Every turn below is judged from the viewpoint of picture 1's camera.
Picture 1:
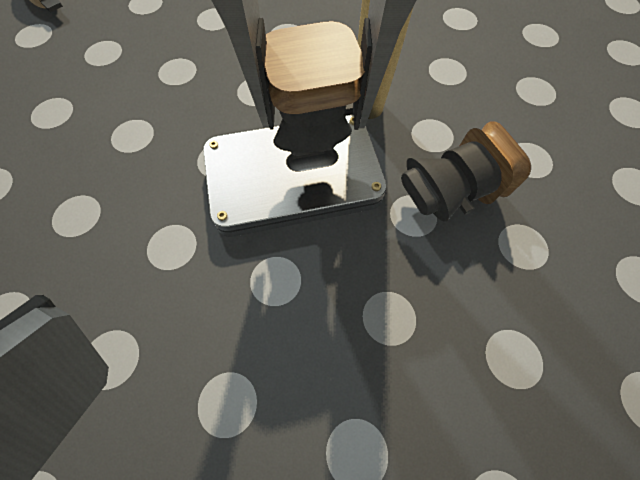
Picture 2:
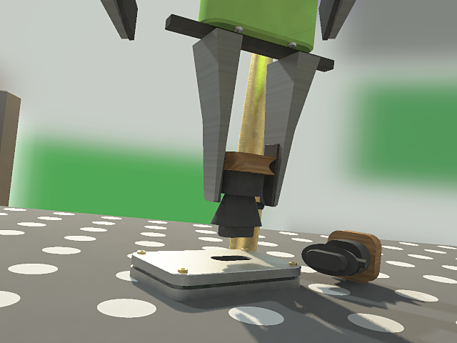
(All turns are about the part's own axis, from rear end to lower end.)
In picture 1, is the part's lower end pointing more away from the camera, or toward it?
Away
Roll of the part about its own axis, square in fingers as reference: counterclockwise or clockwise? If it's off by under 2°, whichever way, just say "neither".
Counterclockwise
